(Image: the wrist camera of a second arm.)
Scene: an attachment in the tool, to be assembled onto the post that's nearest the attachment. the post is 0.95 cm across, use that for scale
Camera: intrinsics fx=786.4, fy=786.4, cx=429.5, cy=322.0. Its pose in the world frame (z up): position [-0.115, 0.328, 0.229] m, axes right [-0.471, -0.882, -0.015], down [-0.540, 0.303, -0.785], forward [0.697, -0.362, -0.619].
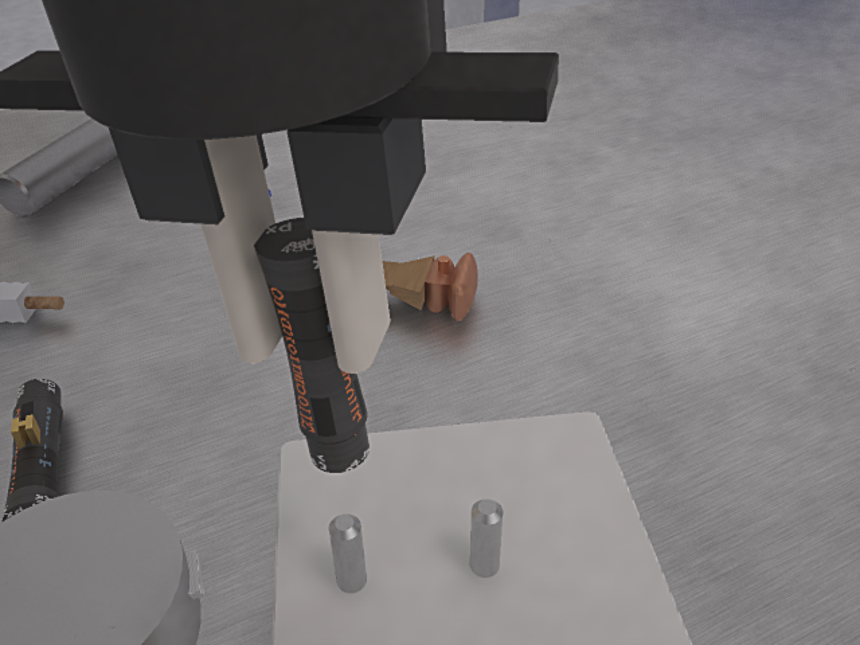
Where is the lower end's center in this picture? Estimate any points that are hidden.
[340, 451]
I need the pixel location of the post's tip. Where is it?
[344, 522]
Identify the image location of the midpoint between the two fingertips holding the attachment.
[316, 339]
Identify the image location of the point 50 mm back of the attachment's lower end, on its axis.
[308, 302]
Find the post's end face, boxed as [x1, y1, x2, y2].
[334, 515, 353, 530]
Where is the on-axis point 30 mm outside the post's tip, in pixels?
[335, 452]
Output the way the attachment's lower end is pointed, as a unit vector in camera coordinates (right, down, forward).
[0.08, 0.79, 0.61]
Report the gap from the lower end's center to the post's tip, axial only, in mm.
28.3 mm
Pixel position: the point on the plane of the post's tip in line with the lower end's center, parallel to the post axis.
[348, 517]
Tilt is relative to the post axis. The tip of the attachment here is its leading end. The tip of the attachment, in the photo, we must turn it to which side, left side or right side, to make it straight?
left
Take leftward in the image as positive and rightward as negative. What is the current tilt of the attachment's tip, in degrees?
-3°
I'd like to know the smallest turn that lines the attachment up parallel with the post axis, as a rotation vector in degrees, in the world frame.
[3, -2, 0]
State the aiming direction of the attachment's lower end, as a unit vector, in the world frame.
[-0.04, -0.05, -1.00]
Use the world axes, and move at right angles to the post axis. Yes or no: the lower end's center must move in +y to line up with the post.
Yes
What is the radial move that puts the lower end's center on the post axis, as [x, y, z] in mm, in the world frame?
[-1.2, 1.9, 0.0]
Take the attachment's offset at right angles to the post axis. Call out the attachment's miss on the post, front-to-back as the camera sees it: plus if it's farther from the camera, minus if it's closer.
+1.7 mm
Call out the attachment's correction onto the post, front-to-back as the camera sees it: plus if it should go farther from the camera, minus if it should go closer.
-1.7 mm
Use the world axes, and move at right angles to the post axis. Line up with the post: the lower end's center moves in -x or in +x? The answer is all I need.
-x
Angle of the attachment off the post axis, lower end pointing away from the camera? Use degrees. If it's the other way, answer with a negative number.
-1
